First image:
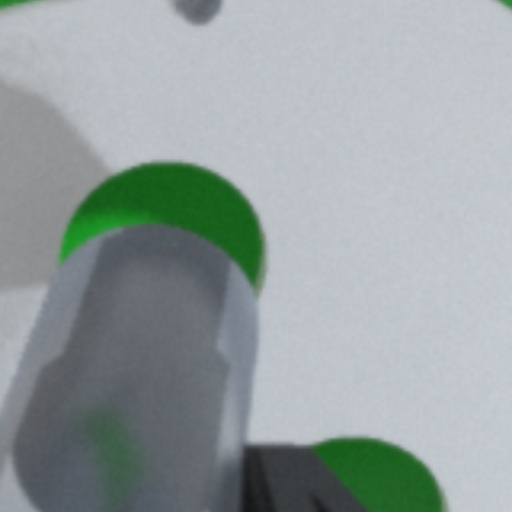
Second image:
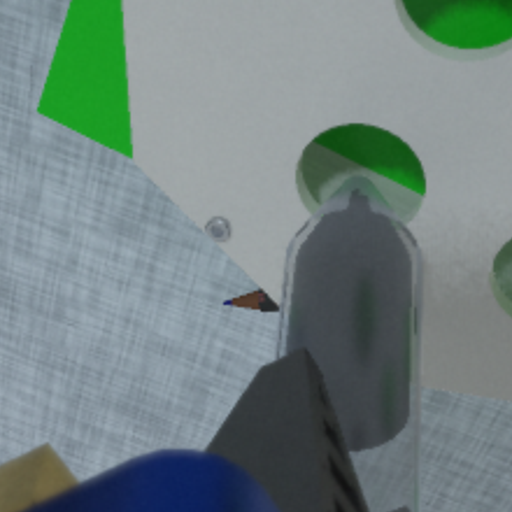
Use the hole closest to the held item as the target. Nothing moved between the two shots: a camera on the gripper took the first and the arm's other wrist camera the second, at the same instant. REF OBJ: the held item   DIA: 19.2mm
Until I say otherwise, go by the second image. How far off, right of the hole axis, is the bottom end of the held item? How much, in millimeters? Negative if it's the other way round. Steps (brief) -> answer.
Leading end at (357, 188), hole at (359, 182)
Gap along the axis ≈ 1.8 mm
Pushed straight in, it lands at (360, 182)
Its miss has a component of 0.3 px right
Scale that way ≈ 6.63 px/mm
Offset = 0.3 / 6.63 = 0.0 mm
=> 0.0
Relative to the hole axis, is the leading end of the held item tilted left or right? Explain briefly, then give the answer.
Leading end at (357, 188)
30 mm back along its center line: (349, 324)
If it were straight, that would be at (313, 304)
The difference has a component of 40.7 px right
At about 7.48 px/mm, that's 40.7 / 7.48 = 5.4 mm
Its back end leans asin(5.4 / 30) = 10° that way, so its leading end points left
=> left
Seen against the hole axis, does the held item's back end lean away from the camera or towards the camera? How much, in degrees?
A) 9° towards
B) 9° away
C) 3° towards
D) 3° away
D
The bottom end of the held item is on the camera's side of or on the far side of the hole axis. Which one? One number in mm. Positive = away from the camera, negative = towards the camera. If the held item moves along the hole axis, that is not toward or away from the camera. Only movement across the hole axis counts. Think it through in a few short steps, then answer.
The second image: leading end at (357, 188), hole at (359, 182)
The first image: leading end at (164, 267), hole at (162, 262)
Let g be the gap along the axis, d the offset away from the second image's camera, and s the offset to the right in the second image
s ≈ 0.1 mm
In the second image it looks 0.9 mm out along the axis: 0.53 g + 0.85 d = 0.9
In the first image it looks 0.5 mm out along the axis: 0.25 g - 0.92 d + 0.31 s = 0.5
Solving: g = 1.8 mm, d = 0.0 mm
=> 0.0
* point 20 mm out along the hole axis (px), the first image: (185, 315)
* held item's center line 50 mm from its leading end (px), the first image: (111, 475)
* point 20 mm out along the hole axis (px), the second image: (331, 255)
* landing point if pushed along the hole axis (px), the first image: (162, 263)
